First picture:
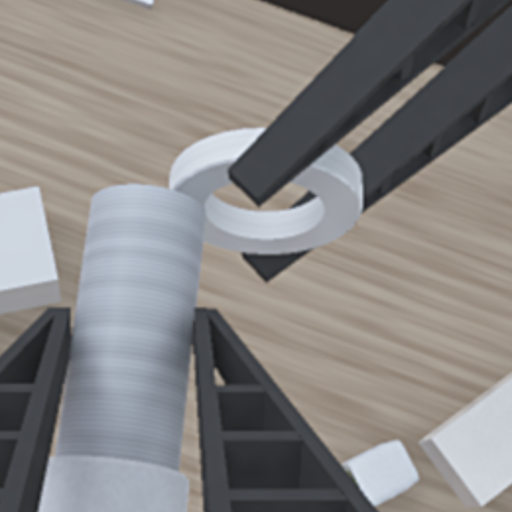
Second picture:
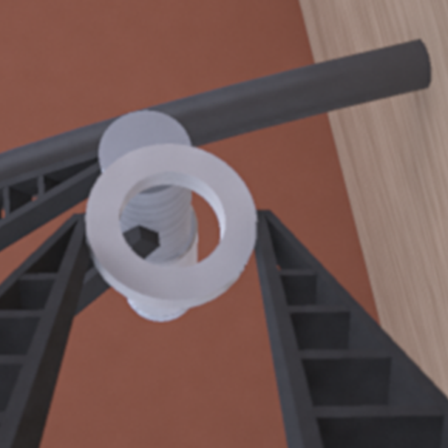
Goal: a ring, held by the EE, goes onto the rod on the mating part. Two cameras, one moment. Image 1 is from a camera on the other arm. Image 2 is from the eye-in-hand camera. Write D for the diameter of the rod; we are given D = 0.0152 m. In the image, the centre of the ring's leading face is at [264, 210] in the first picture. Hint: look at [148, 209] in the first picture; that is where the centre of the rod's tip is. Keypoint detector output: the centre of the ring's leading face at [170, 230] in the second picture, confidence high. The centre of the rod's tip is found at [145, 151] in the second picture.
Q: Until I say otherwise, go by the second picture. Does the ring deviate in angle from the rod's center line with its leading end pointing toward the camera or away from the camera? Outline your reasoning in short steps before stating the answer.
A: Leading end at [170, 230]
10 mm back along its center line: [175, 202]
If it were straight, that would be at [168, 206]
The difference has a component of 2.8 px away from the camera
At about 6.46 px/mm, that's 2.8 / 6.46 = 0.4 mm
Its rear end leans asin(0.4 / 10) = 2° that way, so its leading end points toward the camera
Answer: toward

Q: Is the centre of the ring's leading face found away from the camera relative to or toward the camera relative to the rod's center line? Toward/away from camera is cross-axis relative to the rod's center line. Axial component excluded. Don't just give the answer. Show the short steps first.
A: The second picture: leading end at [170, 230], rod at [145, 151]
The first picture: leading end at [264, 210], rod at [148, 209]
Let g be the gap along the axis, d the offset away from the second picture's camera, and s the offset to the right in the second picture
s ≈ 2.7 mm
In the second picture it looks -12.5 mm out along the axis: 0.44 g + 0.9 d - 0.02 s = -12.5
In the first picture it looks 1.8 mm out along the axis: 0.92 g - 0.04 d - 0.39 s = 1.8
Solving: g = 2.4 mm, d = -15.0 mm
Answer: toward

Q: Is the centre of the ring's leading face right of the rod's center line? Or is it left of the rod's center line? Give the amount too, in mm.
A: right, 2.7 mm

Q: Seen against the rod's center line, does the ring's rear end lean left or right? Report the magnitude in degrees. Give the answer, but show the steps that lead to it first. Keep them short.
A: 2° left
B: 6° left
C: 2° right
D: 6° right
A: Leading end at [170, 230]
10 mm back along its center line: [175, 202]
If it were straight, that would be at [168, 206]
The difference has a component of 7.5 px right
At about 6.97 px/mm, that's 7.5 / 6.97 = 1.1 mm
Its rear end leans asin(1.1 / 10) = 6° that way, so its leading end points left
Answer: D
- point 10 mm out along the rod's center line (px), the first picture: [157, 140]
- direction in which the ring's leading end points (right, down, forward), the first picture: [-0.07, 0.91, -0.40]
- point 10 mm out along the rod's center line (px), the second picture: [141, 122]
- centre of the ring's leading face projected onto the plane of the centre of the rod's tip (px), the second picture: [170, 235]
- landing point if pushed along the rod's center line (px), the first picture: [262, 227]
